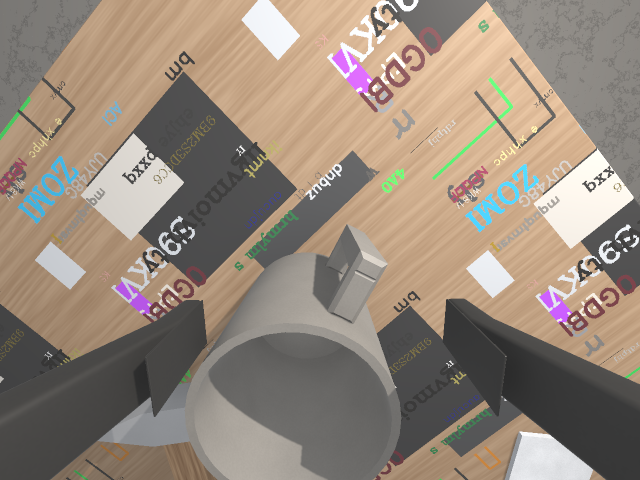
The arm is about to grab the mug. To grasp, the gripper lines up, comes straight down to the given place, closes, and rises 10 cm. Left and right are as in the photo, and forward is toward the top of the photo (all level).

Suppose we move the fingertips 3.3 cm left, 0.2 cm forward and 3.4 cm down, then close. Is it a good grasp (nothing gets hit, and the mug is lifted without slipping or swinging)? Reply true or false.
false

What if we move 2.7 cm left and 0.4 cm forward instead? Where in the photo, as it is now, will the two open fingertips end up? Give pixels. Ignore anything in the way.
(136, 312) and (375, 311)
